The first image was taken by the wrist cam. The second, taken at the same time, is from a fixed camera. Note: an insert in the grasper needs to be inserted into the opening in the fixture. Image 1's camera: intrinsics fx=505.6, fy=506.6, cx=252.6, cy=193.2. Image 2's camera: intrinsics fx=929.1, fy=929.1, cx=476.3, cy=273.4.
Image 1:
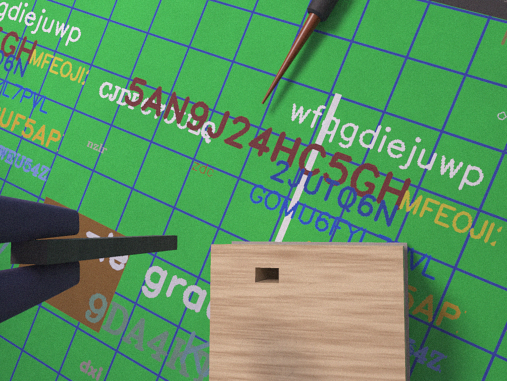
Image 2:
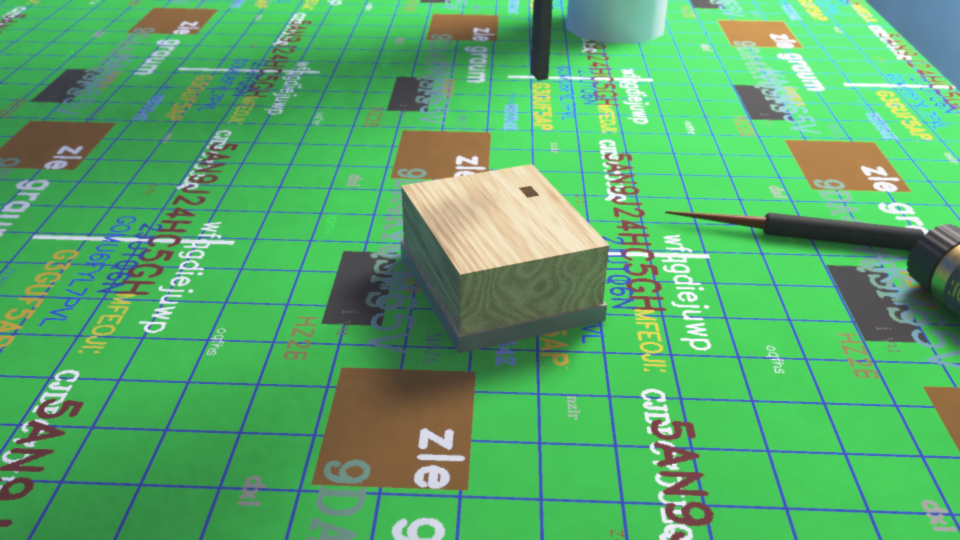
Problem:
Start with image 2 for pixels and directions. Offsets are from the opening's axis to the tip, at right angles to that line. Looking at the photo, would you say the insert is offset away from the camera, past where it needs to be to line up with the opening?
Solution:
Yes

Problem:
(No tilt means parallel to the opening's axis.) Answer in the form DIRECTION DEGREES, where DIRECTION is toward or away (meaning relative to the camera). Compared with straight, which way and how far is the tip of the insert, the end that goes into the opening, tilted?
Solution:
away 4

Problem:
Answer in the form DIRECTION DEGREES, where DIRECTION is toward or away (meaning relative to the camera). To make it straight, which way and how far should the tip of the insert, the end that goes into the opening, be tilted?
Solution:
toward 4

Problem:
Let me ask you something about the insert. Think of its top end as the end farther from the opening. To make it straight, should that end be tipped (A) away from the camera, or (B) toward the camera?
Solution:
A

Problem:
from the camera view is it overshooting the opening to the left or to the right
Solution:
to the right

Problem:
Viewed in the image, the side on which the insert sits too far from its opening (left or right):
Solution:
Right

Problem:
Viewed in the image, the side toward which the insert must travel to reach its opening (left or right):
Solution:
Left
